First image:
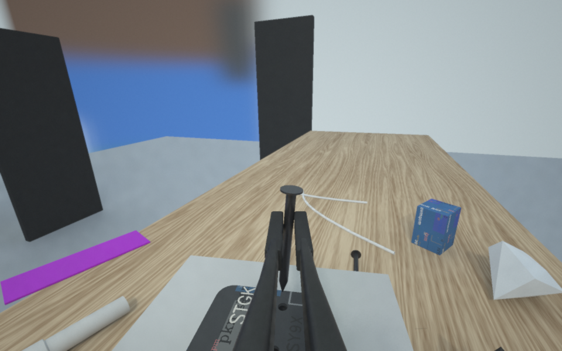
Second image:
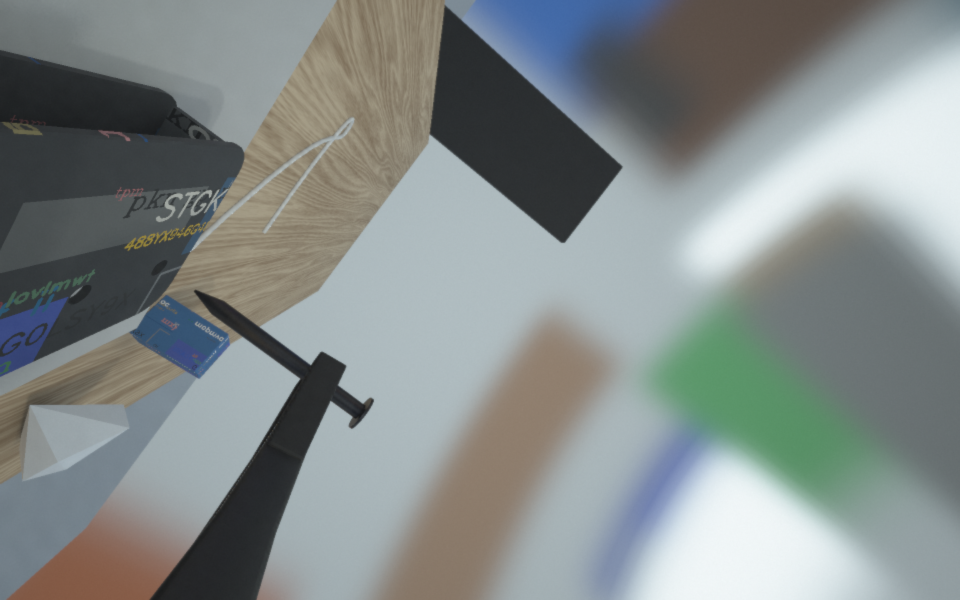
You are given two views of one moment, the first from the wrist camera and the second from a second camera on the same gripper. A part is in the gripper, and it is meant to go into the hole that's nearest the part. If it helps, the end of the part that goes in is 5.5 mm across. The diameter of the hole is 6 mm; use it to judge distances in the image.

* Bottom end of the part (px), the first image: [282, 291]
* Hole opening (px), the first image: [282, 306]
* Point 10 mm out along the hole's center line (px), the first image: [282, 293]
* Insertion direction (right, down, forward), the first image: [0.02, 0.95, 0.31]
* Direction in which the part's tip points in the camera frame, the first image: [-0.07, 0.95, 0.31]
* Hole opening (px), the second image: [159, 267]
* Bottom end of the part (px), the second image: [194, 290]
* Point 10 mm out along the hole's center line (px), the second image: [189, 287]
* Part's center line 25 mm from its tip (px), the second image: [262, 340]
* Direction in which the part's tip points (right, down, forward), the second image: [-0.73, -0.64, -0.24]
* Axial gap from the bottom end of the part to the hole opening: 0.0117 m
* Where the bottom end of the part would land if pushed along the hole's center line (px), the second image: [159, 267]
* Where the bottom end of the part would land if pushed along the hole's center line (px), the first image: [282, 306]

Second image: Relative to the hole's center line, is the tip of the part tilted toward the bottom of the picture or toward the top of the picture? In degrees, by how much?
3 degrees up

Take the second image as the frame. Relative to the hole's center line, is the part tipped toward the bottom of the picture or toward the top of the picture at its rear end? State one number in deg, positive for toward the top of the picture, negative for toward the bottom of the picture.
-3

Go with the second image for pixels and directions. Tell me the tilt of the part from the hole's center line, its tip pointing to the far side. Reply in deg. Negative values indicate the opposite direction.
-4

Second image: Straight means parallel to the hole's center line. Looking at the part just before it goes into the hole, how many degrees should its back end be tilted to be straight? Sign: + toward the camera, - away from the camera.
+4°
